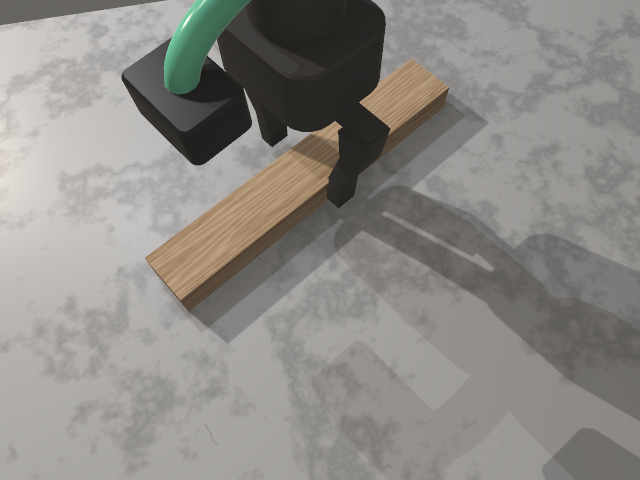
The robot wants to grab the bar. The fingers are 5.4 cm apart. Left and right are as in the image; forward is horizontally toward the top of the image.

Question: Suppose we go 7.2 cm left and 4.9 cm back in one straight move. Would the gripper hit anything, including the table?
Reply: Yes.
